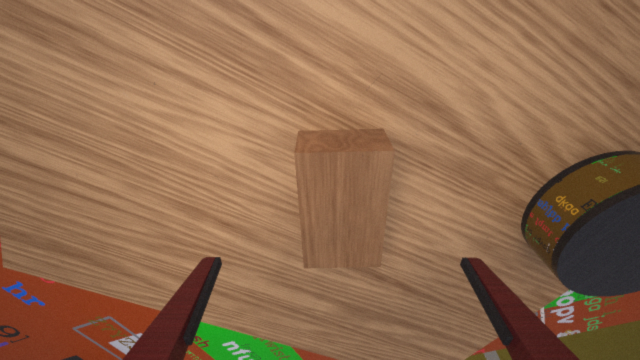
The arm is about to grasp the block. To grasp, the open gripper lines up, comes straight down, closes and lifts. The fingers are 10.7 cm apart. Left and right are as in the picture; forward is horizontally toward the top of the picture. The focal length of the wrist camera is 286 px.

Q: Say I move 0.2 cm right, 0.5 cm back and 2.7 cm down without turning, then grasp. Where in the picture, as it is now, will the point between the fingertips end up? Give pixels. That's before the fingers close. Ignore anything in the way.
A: (341, 228)

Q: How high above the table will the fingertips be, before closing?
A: 3.2 cm

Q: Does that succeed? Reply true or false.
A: false
